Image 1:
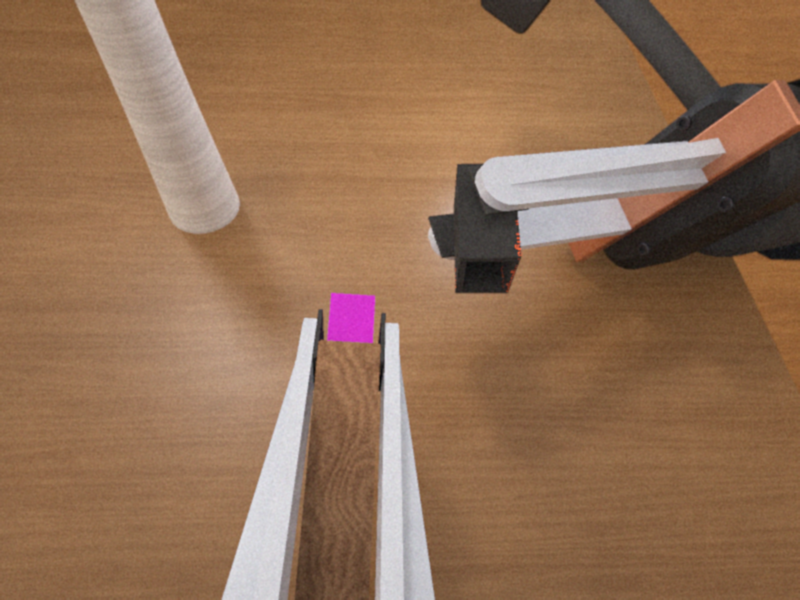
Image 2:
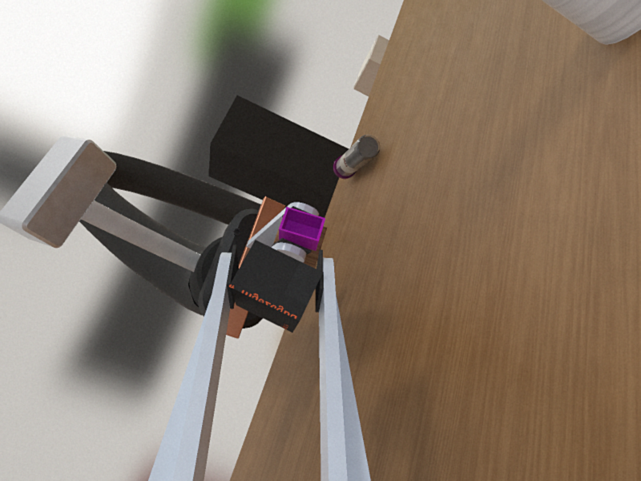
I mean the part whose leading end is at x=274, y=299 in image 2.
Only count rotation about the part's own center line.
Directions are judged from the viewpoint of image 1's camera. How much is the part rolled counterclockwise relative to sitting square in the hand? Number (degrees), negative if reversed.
23

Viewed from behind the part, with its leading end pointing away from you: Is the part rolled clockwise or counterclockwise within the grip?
Clockwise

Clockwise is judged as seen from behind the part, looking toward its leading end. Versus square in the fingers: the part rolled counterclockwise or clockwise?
Clockwise

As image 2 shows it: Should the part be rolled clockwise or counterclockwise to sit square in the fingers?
Counterclockwise
